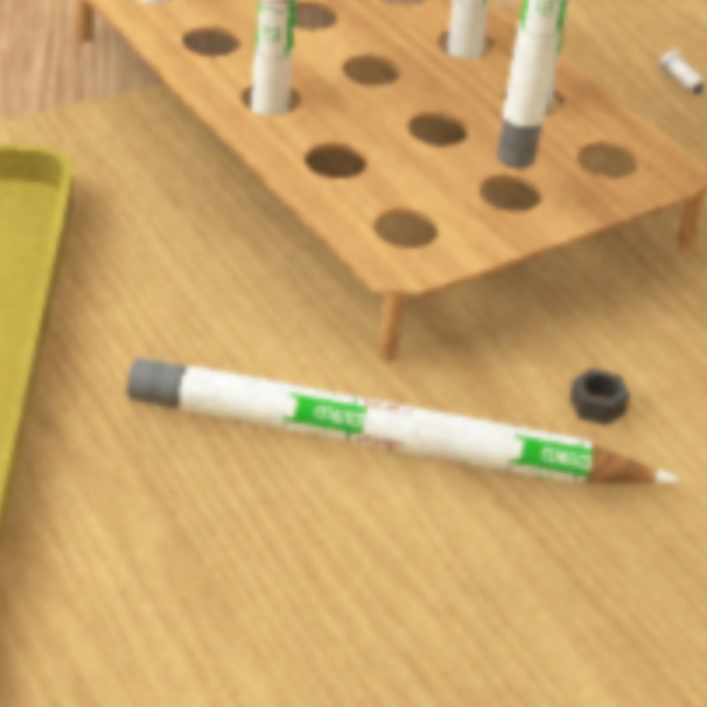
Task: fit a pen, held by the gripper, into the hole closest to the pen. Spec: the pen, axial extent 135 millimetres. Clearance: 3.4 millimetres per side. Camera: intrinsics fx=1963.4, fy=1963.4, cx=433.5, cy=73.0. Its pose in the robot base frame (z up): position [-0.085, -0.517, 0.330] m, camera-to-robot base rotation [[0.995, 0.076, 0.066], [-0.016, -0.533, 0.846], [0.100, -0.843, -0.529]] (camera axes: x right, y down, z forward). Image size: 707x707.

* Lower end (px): [515, 161]
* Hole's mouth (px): [510, 192]
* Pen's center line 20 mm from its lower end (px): [527, 95]
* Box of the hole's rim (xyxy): [478, 174, 542, 211]
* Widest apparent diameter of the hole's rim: 64 px
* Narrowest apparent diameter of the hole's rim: 37 px
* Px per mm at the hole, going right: 3.7
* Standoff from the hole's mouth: 0.013 m
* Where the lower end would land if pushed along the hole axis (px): [509, 200]
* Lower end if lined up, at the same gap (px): [516, 153]
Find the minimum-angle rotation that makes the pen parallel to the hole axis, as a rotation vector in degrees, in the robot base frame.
[5, -3, 0]
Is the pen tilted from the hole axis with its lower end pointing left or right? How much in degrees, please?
Left, 2°
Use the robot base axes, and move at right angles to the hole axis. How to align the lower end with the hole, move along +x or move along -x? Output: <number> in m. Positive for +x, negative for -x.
+0.001
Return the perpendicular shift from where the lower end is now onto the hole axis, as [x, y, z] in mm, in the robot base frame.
[0.5, 3.8, 0.0]
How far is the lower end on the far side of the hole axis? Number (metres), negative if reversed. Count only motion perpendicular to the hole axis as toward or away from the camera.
-0.004
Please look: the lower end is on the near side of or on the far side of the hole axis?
Near side
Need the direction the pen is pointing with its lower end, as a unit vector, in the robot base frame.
[-0.05, -0.09, -0.99]
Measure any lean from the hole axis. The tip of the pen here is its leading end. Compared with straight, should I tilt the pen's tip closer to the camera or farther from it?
Farther from the camera.
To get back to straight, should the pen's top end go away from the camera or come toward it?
Toward
